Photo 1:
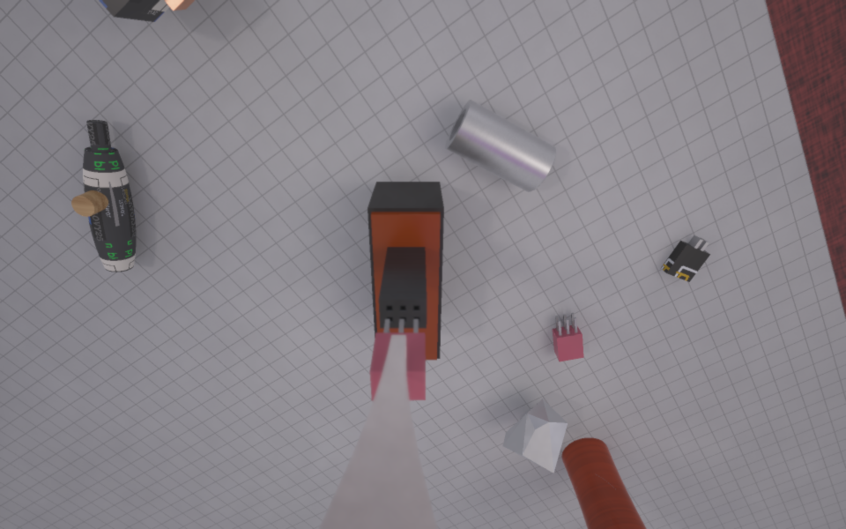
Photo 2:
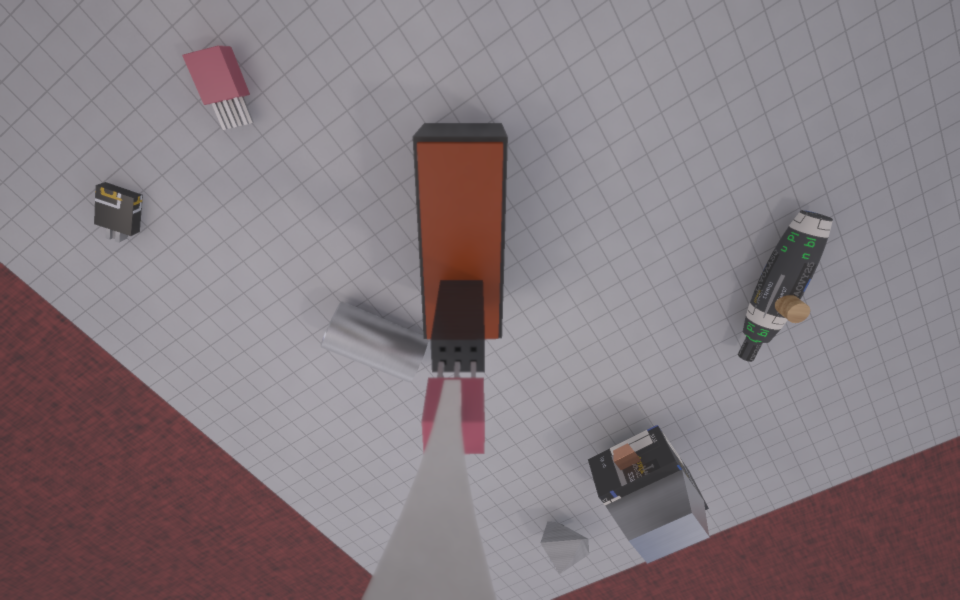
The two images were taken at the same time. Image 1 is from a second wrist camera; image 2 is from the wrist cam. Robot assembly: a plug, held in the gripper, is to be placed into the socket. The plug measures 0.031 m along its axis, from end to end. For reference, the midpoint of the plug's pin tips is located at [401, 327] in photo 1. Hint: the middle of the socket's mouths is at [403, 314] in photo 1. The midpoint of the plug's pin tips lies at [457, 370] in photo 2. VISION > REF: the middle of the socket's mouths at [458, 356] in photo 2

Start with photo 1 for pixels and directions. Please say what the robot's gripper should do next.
It's lined up and straight, so slide it straight in.
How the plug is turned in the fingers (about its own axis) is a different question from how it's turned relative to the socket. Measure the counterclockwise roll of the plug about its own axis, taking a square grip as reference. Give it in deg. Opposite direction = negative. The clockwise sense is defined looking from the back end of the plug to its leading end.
0
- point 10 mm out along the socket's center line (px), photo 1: [402, 329]
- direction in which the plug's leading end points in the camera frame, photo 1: [-0.01, -0.44, 0.90]
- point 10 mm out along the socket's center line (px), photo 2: [457, 373]
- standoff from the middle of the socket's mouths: 8.4 mm
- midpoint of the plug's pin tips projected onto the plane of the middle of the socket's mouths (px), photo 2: [458, 356]
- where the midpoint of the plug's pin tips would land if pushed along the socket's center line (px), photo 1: [402, 314]
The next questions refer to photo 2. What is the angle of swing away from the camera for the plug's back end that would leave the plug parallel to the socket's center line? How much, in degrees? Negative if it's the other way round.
0
